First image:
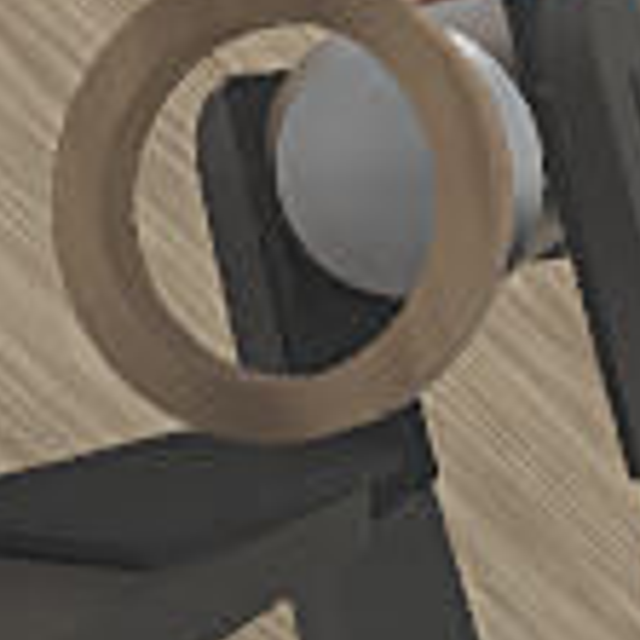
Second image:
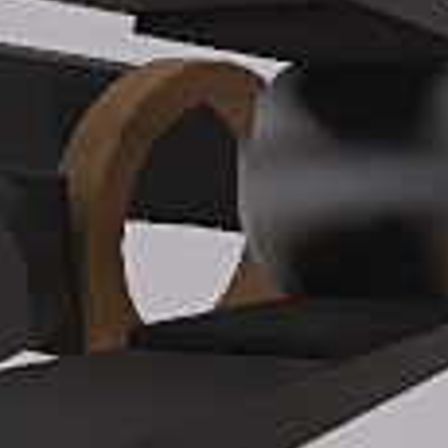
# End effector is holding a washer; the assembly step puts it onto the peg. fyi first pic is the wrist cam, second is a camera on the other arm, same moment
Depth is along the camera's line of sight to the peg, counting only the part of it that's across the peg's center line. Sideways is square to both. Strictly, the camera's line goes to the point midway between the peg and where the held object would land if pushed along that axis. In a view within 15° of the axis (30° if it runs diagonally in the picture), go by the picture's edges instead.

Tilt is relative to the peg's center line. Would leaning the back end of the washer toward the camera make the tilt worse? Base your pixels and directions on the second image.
No

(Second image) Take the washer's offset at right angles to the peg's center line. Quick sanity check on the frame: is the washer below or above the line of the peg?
Below

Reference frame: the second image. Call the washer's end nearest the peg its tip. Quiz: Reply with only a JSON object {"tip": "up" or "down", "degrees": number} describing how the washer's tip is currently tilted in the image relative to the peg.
{"tip": "down", "degrees": 6}

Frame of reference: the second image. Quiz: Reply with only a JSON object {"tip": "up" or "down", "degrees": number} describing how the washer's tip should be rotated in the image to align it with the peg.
{"tip": "up", "degrees": 6}
